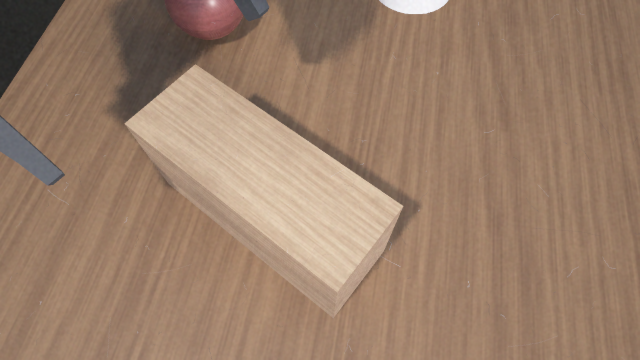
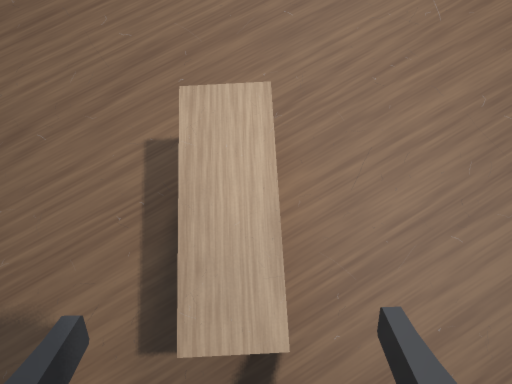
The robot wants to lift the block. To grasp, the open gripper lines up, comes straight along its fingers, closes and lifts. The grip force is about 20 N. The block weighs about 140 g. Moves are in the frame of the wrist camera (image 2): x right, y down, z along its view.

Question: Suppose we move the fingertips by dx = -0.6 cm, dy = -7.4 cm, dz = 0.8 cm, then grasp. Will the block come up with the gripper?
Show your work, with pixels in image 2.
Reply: Open fingertips: (78, 102) and (352, 94)
Their height above the table: 7.9 cm
Way in: clear.
Between the pads: nothing. They close 2.8 cm short of it.
Answer: No.

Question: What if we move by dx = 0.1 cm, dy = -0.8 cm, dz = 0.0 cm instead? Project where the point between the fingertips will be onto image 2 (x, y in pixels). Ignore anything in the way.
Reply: (235, 297)

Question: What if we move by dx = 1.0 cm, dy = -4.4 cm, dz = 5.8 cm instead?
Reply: (261, 189)
